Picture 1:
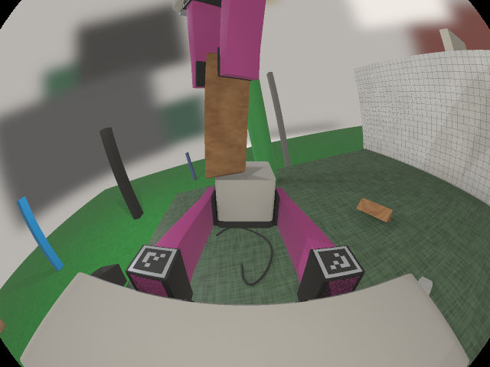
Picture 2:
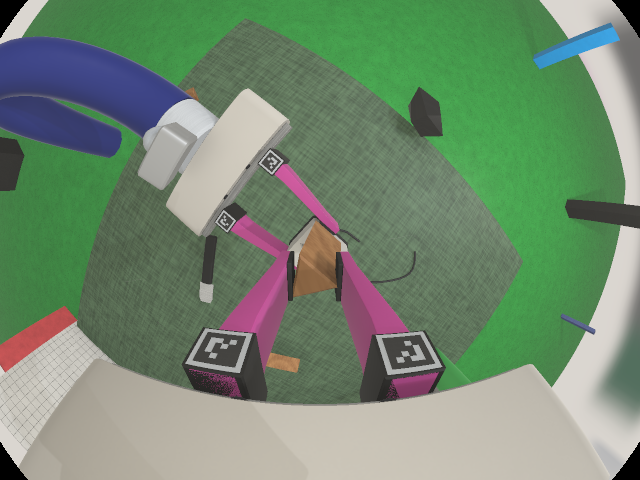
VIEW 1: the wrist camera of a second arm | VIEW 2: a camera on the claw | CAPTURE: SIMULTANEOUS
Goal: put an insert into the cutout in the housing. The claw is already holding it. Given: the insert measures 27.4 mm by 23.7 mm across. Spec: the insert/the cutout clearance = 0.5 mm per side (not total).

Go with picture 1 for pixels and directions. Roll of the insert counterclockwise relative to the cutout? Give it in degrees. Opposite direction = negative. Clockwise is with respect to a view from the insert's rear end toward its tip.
-30
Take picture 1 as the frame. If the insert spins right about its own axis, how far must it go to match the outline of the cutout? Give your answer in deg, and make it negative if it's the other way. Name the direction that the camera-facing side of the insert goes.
+30
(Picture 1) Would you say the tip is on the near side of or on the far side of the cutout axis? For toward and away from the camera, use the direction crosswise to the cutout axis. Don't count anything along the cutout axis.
near side
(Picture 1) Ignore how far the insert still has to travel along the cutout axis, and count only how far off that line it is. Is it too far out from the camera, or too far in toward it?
Too far in toward the camera, 7 mm.
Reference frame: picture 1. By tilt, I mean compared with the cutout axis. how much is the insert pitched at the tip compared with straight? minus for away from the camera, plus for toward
-3°
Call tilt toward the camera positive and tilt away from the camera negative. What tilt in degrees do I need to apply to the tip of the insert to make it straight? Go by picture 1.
+3°
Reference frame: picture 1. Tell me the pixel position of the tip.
[221, 171]
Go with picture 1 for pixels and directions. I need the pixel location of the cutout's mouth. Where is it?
[245, 169]
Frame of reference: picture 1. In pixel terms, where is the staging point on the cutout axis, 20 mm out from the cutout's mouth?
[245, 141]
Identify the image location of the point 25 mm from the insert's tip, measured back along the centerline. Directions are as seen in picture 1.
[221, 134]
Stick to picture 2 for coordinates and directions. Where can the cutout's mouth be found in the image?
[316, 257]
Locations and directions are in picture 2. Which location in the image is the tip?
[322, 238]
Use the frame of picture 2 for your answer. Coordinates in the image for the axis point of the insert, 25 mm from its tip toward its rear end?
[319, 248]
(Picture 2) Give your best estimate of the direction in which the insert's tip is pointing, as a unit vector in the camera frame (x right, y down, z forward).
[0.10, -0.32, 0.94]
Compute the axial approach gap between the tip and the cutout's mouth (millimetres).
1
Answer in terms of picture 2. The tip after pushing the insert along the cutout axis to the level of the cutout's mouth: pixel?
[322, 237]
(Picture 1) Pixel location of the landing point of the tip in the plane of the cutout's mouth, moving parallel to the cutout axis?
[221, 173]
